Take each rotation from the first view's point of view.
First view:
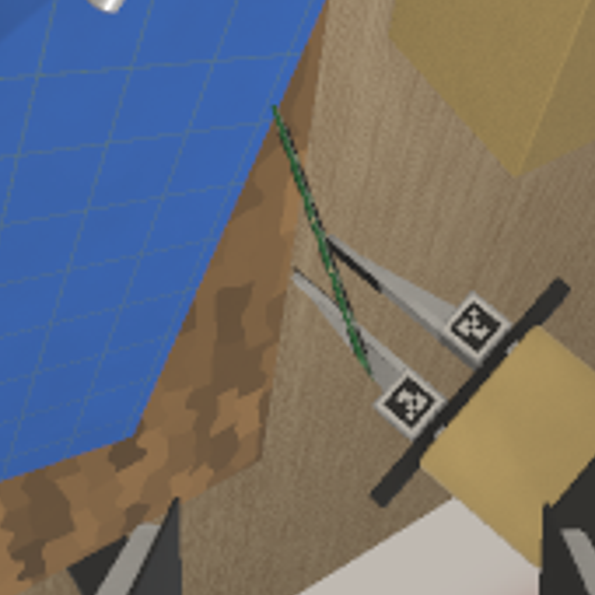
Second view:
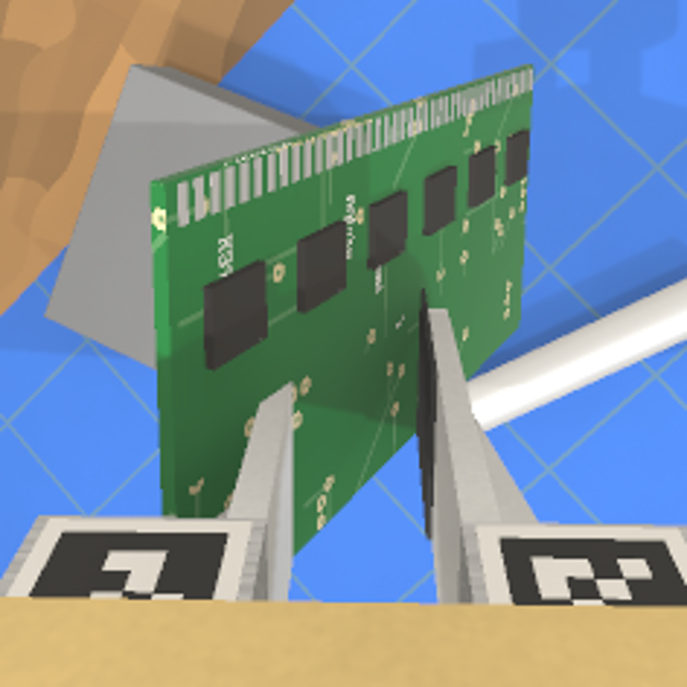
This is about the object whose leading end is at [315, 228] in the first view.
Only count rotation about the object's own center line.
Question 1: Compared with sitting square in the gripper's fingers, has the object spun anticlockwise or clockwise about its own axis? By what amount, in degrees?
Clockwise, 29.6 deg
